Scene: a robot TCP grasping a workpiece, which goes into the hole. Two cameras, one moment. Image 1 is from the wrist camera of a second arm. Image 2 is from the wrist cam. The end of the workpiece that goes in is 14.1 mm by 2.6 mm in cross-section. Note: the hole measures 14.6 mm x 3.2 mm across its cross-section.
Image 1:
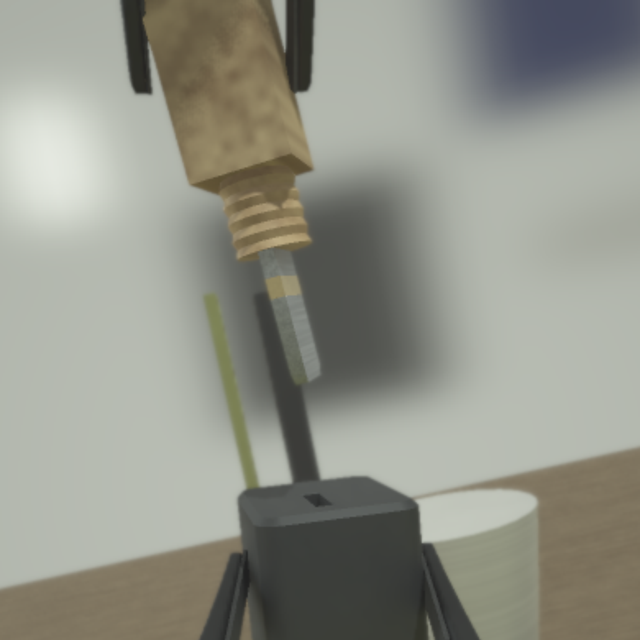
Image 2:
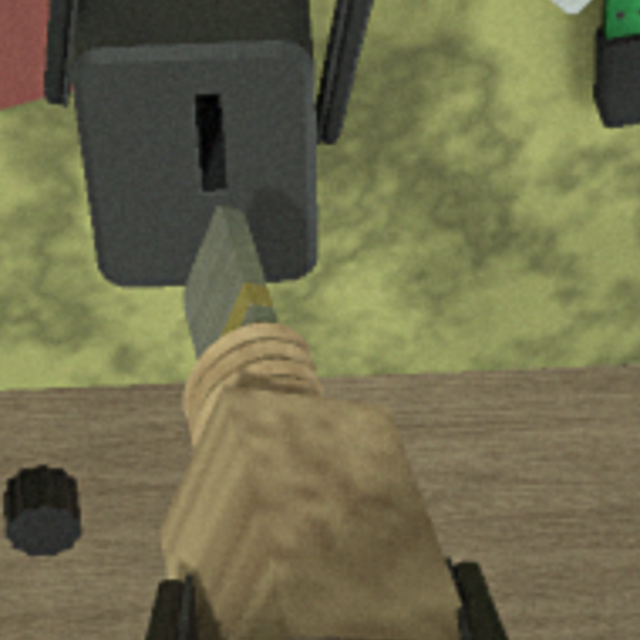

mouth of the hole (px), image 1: (317, 499)
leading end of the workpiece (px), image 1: (308, 379)
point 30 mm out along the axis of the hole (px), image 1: (302, 333)
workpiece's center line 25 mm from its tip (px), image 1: (271, 238)
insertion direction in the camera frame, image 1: [0.09, 0.99, 0.14]
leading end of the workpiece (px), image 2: (209, 248)
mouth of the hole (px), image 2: (210, 144)
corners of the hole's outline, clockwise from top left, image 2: (193, 95), (220, 94), (227, 191), (201, 192)
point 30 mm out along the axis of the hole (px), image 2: (211, 307)
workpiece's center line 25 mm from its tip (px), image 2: (252, 399)
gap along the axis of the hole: 21.9 mm
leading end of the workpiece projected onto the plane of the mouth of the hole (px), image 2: (209, 134)
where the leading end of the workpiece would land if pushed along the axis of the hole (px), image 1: (319, 500)

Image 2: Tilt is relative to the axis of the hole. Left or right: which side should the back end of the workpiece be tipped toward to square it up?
Left

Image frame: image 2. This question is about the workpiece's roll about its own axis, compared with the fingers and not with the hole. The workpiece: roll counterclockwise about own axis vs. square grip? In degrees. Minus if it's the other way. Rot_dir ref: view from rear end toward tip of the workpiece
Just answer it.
-23

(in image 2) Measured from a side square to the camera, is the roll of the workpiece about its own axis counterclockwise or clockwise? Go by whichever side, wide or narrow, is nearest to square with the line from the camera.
clockwise

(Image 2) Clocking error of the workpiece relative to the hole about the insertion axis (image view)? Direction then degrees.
CW 22 deg

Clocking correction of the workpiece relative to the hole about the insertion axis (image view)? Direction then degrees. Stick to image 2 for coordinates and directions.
CCW 22 deg
